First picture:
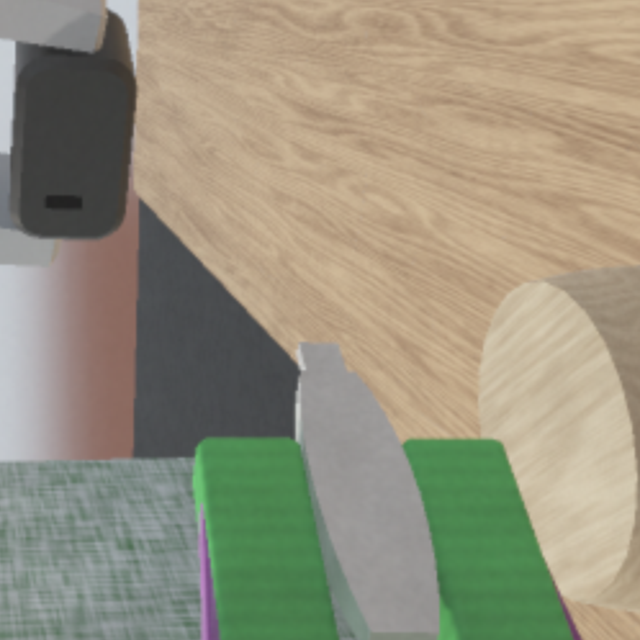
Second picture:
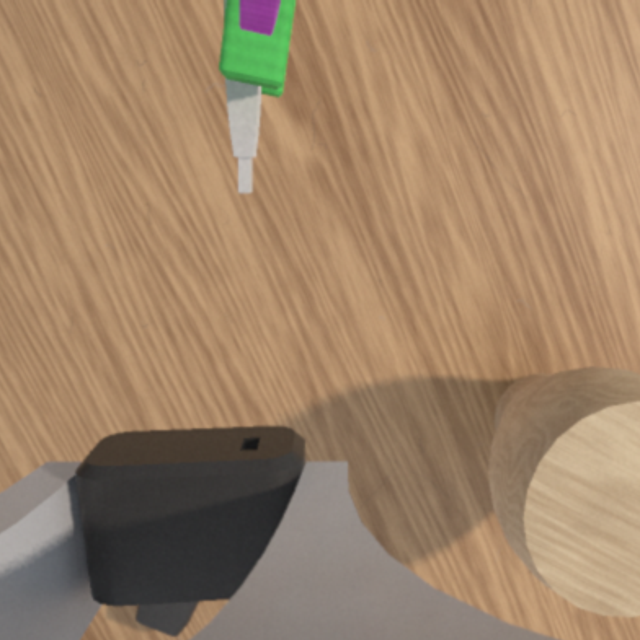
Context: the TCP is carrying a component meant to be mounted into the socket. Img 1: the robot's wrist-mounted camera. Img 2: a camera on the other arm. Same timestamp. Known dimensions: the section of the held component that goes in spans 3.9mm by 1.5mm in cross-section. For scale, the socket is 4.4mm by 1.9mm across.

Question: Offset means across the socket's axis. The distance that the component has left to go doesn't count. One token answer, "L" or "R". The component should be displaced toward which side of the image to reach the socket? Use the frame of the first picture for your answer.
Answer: L

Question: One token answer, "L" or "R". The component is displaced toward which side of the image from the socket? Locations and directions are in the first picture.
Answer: R

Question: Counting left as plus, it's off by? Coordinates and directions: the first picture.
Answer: -23.5 mm

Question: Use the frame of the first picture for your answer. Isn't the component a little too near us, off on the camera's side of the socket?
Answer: No

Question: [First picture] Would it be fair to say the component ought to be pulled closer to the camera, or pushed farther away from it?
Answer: pulled

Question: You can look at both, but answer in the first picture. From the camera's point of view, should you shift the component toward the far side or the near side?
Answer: The near side

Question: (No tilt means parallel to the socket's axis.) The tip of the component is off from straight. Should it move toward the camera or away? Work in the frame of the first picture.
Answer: away

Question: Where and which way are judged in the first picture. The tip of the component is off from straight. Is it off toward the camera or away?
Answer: toward
